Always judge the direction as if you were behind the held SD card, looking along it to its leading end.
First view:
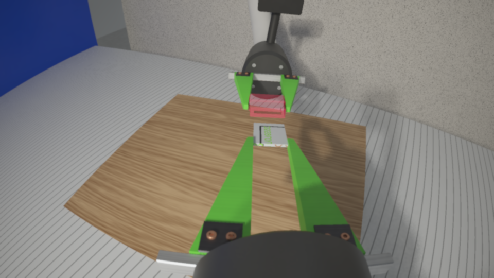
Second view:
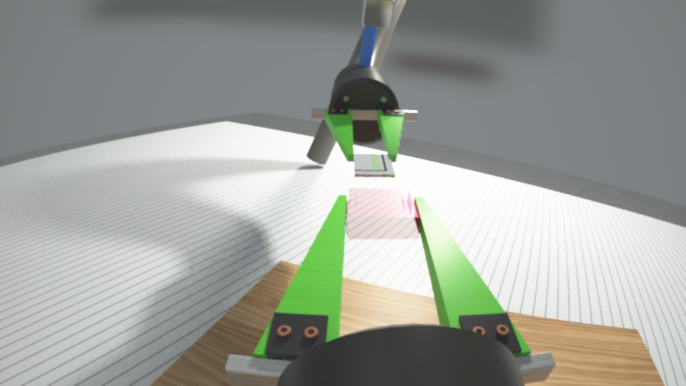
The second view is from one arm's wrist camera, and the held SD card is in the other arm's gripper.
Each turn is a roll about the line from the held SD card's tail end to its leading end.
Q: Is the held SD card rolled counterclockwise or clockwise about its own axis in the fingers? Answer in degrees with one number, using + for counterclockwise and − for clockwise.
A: 0
